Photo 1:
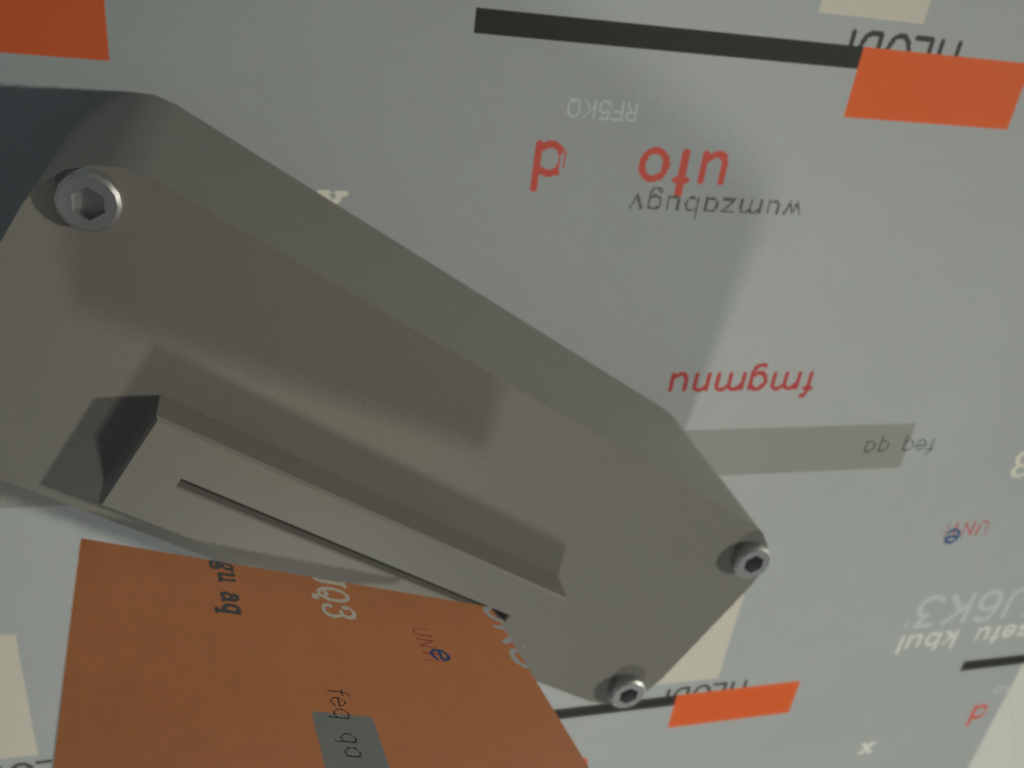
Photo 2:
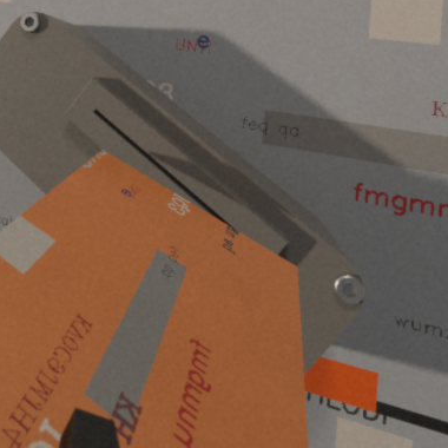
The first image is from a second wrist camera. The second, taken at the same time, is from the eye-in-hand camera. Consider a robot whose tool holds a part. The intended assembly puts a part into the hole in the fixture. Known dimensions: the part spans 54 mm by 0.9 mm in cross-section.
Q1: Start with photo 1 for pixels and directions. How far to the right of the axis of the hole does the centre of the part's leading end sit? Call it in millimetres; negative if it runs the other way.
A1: -7
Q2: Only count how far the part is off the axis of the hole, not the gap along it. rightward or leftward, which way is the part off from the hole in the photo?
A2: leftward
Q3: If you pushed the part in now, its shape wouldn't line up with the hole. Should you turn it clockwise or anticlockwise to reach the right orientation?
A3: Turn it clockwise.
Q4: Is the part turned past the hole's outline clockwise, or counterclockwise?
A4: counterclockwise
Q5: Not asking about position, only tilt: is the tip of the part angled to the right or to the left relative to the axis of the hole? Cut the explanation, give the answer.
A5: Left
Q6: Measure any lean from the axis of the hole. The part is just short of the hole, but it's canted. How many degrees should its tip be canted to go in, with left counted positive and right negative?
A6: -7°
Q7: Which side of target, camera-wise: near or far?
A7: Near.
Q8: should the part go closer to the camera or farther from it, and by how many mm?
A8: farther from the camera, 6 mm
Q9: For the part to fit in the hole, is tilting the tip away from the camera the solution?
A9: No
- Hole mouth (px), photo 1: (358, 557)
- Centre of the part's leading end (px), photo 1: (306, 578)
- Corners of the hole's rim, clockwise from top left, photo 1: (188, 483), (503, 613), (498, 619), (184, 490)
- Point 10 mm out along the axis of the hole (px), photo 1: (366, 606)
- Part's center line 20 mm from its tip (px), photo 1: (335, 674)
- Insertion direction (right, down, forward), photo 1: [-0.24, -0.48, 0.84]
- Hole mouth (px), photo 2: (167, 173)
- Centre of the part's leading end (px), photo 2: (191, 204)
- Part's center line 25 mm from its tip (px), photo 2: (170, 252)
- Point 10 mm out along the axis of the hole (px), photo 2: (163, 181)
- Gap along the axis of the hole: 9 mm
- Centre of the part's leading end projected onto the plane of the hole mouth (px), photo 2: (193, 196)
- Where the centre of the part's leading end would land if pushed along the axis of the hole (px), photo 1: (302, 534)
